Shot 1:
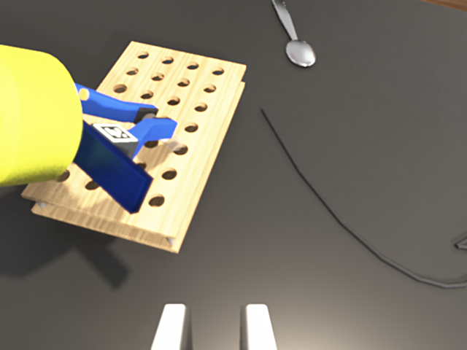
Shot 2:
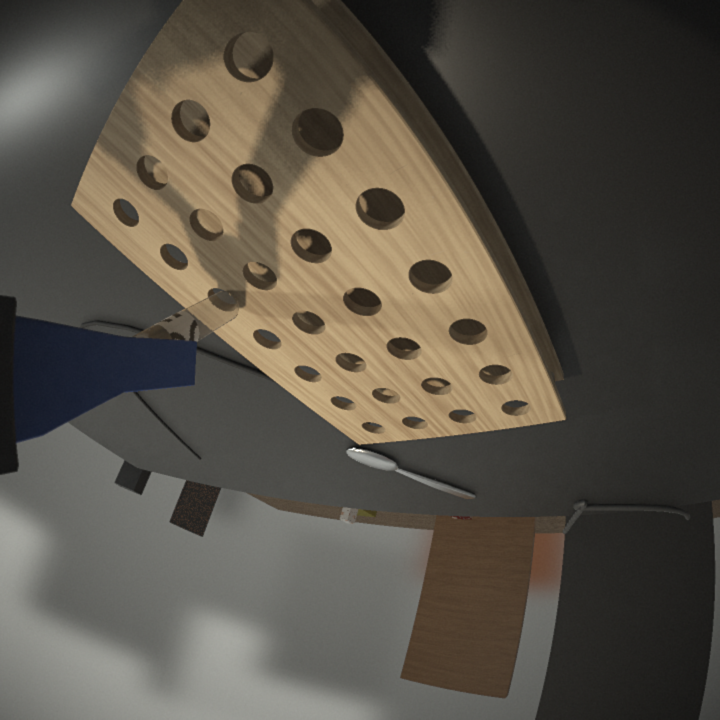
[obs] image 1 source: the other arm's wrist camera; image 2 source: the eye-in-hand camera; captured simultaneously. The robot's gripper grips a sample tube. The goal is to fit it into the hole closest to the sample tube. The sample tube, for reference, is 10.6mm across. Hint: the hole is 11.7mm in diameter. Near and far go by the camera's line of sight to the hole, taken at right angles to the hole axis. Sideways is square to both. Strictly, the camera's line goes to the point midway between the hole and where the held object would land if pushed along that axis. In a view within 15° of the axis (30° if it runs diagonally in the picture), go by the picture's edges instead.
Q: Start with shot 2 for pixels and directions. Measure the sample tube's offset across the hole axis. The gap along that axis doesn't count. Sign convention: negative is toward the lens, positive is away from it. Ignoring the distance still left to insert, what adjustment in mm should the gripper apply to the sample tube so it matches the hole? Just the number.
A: 3
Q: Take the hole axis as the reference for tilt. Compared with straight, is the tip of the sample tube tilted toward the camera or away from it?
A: The tip is tilted 18° away from the camera.
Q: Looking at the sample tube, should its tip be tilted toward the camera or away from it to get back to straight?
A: toward
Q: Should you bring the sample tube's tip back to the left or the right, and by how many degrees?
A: The left, 20°
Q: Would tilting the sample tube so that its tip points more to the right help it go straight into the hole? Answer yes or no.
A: no
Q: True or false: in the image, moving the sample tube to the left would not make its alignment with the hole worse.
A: True
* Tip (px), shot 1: (176, 144)
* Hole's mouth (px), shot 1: (180, 149)
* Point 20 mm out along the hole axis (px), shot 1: (178, 130)
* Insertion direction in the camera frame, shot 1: [-0.04, 0.60, 0.80]
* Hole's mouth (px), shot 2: (221, 300)
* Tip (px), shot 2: (227, 304)
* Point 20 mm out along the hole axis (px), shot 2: (194, 344)
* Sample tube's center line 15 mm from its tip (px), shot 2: (199, 320)
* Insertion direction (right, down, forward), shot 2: [0.24, -0.79, 0.56]
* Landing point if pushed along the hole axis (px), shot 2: (230, 300)
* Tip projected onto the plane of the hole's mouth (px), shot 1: (176, 146)
